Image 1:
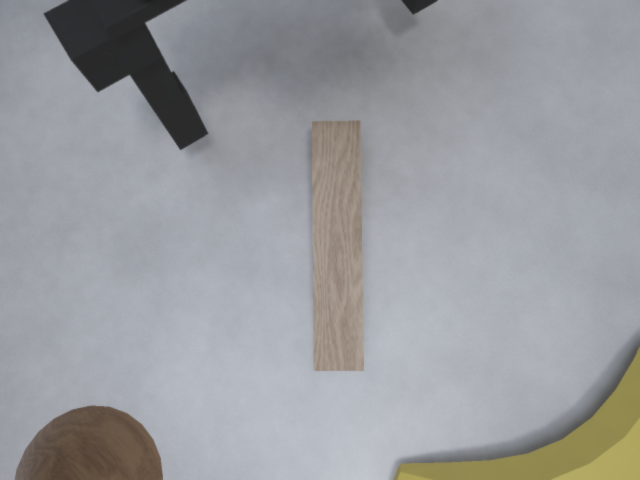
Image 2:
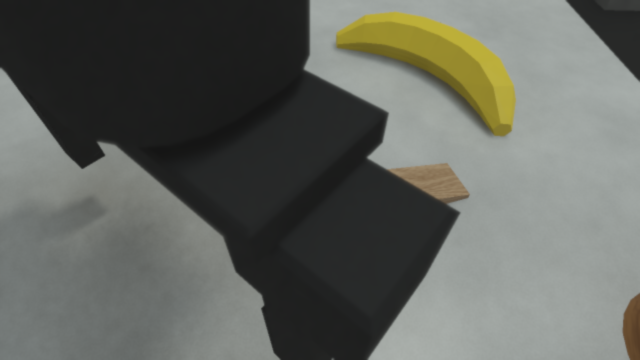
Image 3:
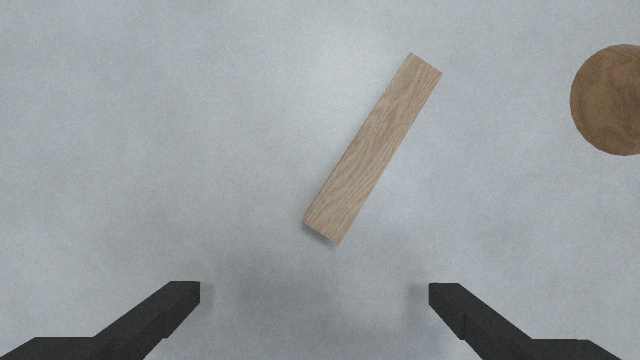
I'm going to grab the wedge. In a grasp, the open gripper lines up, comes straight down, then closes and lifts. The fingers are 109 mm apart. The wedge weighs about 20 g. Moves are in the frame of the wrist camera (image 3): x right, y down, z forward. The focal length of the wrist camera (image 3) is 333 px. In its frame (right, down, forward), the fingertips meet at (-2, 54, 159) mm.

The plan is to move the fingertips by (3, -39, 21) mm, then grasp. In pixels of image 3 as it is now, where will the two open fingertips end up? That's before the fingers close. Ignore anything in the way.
(220, 206) and (421, 208)

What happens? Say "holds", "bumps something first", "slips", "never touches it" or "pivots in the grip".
holds

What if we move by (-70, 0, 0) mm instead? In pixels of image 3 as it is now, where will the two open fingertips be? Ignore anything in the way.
(52, 291) and (281, 293)

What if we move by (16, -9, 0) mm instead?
(234, 272) and (461, 273)

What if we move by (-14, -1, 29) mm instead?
(194, 273) and (387, 274)
